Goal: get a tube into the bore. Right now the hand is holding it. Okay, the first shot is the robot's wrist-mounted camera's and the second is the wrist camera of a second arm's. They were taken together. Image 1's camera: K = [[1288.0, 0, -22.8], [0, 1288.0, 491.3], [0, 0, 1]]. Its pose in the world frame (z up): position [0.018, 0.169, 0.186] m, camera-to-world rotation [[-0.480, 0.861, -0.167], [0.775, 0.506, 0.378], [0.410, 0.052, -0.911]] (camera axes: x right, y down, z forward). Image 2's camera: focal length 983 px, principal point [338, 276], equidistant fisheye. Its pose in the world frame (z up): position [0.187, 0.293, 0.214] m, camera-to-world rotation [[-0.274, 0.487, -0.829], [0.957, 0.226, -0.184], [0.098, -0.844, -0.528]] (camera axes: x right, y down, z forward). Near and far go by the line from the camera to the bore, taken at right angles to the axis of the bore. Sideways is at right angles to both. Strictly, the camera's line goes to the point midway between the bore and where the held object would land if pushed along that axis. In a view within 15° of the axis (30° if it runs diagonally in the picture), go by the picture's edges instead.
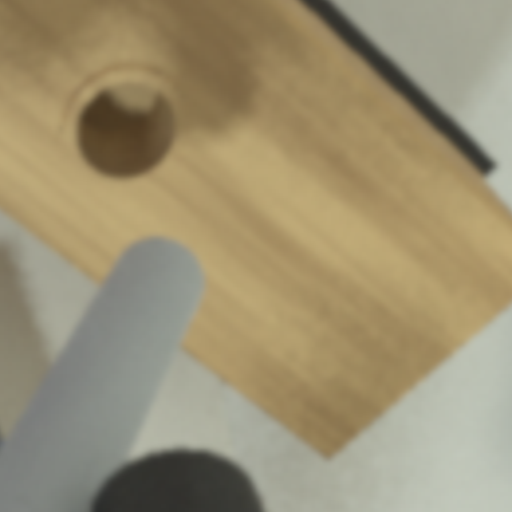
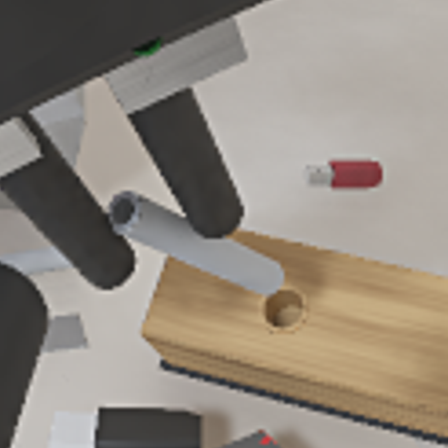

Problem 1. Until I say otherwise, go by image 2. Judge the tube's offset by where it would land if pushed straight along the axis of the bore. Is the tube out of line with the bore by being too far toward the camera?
Yes

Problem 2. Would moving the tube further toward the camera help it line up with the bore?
No

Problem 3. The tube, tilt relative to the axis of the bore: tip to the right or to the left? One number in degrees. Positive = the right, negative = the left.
20
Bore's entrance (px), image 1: [125, 131]
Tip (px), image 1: [158, 280]
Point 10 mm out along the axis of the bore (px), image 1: [134, 161]
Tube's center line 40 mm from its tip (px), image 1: [53, 477]
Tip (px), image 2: [268, 278]
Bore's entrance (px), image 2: [283, 308]
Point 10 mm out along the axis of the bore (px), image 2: [278, 297]
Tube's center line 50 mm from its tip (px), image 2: [167, 231]
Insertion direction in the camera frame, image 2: [0.10, 0.35, 0.93]
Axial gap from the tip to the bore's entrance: 35 mm
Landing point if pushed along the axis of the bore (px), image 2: [286, 317]
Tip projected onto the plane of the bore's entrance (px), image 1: [122, 156]
